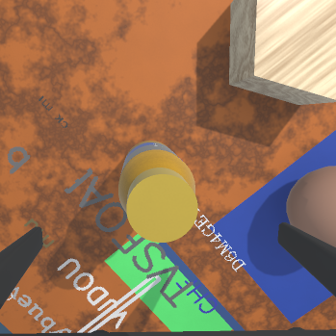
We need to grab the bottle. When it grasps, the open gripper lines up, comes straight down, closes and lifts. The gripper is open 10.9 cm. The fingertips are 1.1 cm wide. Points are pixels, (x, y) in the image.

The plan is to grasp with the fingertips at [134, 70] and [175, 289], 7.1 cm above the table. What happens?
It's held firmly, and lifts cleanly.
